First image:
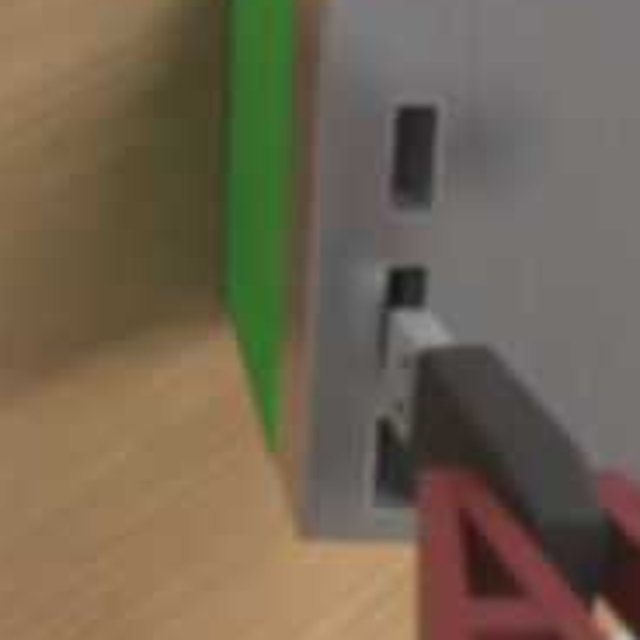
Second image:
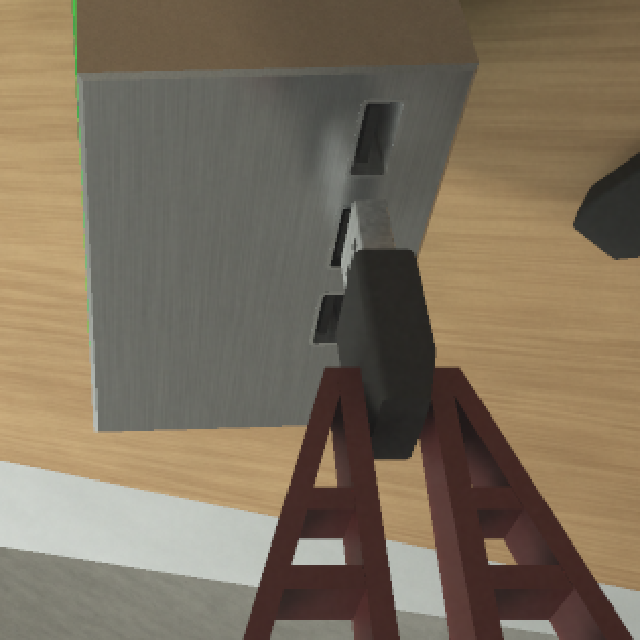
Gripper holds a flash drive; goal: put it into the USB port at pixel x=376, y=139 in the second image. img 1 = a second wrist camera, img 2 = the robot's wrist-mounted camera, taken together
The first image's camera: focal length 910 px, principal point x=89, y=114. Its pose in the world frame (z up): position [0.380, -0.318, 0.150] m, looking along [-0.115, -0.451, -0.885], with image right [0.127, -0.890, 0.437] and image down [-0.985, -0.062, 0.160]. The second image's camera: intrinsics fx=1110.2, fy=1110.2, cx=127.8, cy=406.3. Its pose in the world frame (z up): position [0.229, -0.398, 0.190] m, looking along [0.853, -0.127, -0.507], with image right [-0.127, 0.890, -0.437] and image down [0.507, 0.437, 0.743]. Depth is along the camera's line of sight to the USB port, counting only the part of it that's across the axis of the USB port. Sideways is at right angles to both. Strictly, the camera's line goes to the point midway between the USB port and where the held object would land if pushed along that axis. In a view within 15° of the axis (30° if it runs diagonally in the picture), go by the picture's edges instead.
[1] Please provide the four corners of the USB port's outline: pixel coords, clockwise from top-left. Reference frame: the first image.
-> x=376, y=414, x=418, y=415, x=411, y=510, x=370, y=509
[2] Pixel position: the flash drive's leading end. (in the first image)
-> x=404, y=358
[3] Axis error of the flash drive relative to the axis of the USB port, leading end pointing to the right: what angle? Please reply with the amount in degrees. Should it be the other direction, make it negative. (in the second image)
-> 1.3
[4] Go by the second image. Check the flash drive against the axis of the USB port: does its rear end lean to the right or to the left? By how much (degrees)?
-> 1.3° left
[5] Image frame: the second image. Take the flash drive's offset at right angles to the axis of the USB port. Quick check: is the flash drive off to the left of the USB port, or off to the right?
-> It's off to the left.
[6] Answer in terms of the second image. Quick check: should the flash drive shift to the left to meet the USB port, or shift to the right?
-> It should shift to the right.
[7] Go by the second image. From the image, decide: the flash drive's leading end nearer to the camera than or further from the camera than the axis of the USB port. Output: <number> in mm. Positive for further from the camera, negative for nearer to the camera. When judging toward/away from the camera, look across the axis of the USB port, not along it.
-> 14.0
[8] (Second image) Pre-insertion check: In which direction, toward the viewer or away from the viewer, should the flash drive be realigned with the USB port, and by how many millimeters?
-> Toward the viewer, 14.0 mm
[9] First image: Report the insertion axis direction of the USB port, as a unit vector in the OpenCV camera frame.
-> [0.04, -0.18, 0.98]
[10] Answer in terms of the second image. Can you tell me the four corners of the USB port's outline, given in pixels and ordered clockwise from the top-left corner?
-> x=365, y=102, x=404, y=101, x=386, y=174, x=349, y=175
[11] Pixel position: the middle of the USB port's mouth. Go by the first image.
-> x=393, y=463
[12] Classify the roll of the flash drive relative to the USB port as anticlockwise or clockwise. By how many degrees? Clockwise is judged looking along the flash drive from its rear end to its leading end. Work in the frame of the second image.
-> 0.0°
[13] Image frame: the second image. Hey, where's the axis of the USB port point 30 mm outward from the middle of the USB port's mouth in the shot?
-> x=418, y=318
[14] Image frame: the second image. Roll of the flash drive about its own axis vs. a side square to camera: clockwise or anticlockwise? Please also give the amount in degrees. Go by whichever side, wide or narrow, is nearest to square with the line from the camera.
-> 16.4° clockwise
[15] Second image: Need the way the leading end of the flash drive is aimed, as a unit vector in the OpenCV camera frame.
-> [0.01, -0.78, 0.62]
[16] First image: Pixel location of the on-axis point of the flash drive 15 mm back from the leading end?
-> x=457, y=436
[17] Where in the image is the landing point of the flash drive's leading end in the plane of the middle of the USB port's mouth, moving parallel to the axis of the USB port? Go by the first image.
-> x=398, y=348
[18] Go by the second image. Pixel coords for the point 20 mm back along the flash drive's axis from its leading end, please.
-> x=381, y=337
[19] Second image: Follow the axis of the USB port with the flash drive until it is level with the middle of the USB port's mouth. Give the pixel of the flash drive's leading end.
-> x=359, y=218
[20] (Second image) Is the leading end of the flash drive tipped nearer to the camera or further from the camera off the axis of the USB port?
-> further
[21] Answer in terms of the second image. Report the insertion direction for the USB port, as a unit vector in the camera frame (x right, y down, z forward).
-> [-0.04, -0.83, 0.56]
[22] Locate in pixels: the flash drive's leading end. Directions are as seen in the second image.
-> x=362, y=231
